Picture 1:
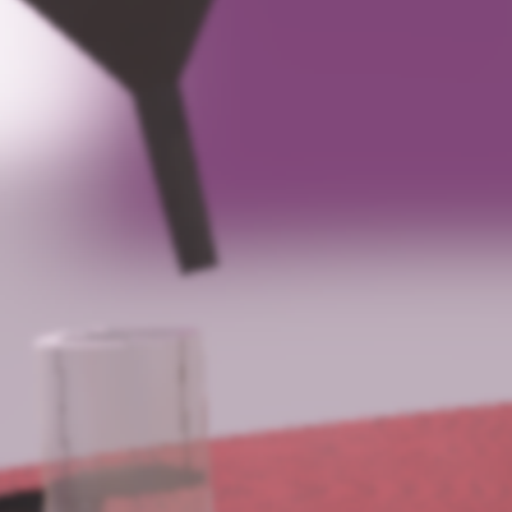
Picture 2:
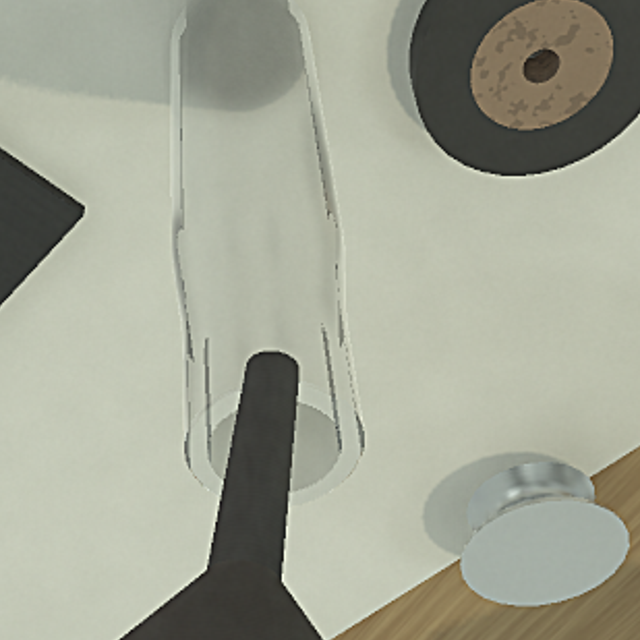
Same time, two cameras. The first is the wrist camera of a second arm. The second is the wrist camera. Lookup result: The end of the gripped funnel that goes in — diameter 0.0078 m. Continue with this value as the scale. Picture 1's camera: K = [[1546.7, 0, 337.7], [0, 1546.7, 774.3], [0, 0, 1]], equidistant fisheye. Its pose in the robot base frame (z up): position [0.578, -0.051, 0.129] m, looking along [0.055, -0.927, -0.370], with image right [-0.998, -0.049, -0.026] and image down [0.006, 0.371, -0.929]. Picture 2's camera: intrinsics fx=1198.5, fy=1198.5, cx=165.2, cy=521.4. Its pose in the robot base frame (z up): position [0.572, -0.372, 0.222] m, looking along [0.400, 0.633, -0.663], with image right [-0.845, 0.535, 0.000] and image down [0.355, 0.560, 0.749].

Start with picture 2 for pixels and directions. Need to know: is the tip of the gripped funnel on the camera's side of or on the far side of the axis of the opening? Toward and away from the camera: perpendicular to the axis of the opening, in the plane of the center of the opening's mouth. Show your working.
Picture 2: tip at (272, 369), opening at (274, 449)
Picture 1: tip at (200, 271), opening at (119, 335)
Let g be the gap along the axis, d the offset away from picture 2's camera, and s the offset to the right in picture 2
s ≈ 0.7 mm
In picture 2 it looks -9.3 mm out along the axis: 0.71 g + 0.7 d = -9.3
In picture 1 it looks 9.1 mm out along the axis: 1.0 g - 0.07 d - 0.05 s = 9.1
Solving: g = 7.7 mm, d = -21.1 mm
=> Camera's side
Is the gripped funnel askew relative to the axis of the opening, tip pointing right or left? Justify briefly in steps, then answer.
Tip at (272, 369)
30 mm back along its center line: (242, 588)
If it were straight, that would be at (290, 570)
The difference has a component of 50.6 px left
At about 10.0 px/mm, that's 50.6 / 10.0 = 5.1 mm
Its back end leans asin(5.1 / 30) = 10° that way, so its tip points right
=> Right
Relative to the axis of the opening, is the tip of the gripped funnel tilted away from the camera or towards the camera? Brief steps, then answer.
Tip at (272, 369)
30 mm back along its center line: (242, 588)
If it were straight, that would be at (290, 570)
The difference has a component of 18.6 px away from the camera
At about 6.23 px/mm, that's 18.6 / 6.23 = 3.0 mm
Its back end leans asin(3.0 / 30) = 6° that way, so its tip points towards the camera
=> Towards
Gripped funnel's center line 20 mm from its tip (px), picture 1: (169, 145)
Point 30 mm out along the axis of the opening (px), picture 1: (109, 126)
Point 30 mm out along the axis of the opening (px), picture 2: (289, 632)
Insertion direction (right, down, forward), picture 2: [0.00, -0.75, 0.66]
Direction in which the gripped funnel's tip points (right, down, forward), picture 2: [0.15, -0.81, 0.56]
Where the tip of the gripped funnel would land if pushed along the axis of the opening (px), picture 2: (269, 326)
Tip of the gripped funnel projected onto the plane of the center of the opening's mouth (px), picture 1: (202, 320)
